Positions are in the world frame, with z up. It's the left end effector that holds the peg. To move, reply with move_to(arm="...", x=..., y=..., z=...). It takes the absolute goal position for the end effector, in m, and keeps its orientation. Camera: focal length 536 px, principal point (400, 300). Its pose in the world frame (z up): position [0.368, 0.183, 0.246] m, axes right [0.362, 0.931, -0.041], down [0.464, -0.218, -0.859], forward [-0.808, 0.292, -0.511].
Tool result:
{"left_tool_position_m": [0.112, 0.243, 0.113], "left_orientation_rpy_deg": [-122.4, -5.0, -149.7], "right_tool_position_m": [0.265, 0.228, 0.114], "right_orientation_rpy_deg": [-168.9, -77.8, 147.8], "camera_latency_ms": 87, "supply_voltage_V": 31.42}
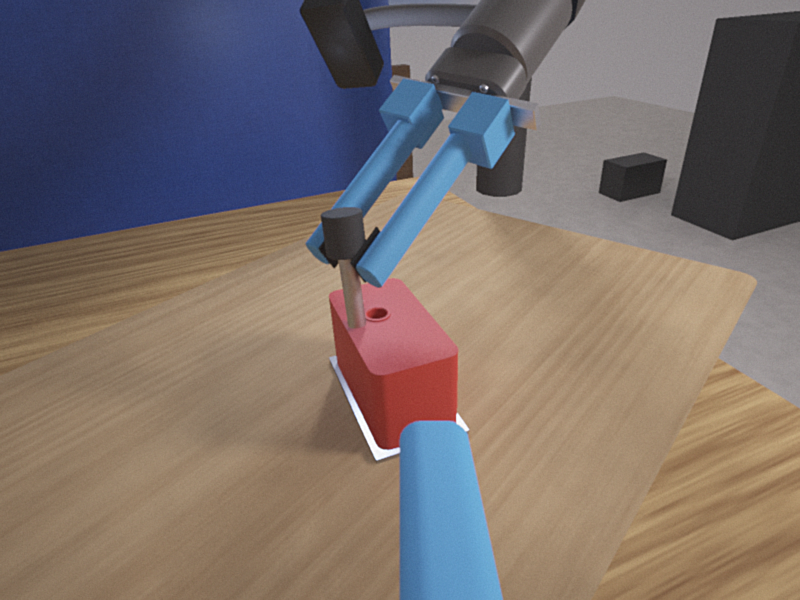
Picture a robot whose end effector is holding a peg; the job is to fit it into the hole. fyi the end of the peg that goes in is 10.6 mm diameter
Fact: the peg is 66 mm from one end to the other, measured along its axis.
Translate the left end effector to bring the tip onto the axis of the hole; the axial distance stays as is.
move_to(arm="left", x=0.104, y=0.258, z=0.113)
